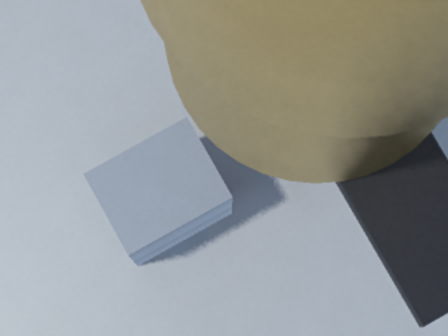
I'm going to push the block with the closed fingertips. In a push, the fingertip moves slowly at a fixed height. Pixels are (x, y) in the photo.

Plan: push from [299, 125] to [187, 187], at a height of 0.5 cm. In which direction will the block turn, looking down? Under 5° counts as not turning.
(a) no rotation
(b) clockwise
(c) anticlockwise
a
